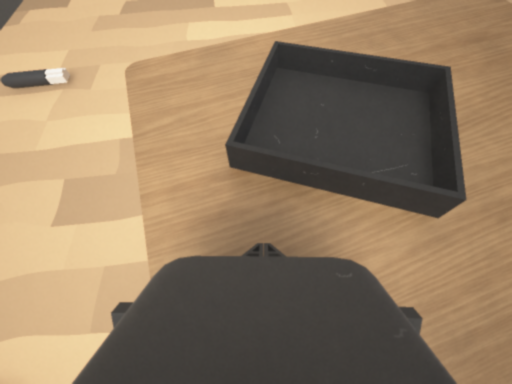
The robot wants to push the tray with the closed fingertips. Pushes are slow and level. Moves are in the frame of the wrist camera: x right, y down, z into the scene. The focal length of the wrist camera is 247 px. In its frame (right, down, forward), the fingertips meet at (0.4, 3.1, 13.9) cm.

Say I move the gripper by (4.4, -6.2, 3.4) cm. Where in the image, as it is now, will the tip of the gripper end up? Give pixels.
(324, 147)

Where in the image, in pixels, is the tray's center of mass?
(341, 120)

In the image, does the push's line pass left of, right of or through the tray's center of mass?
Through it

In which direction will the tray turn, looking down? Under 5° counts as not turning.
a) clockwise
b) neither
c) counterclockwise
b
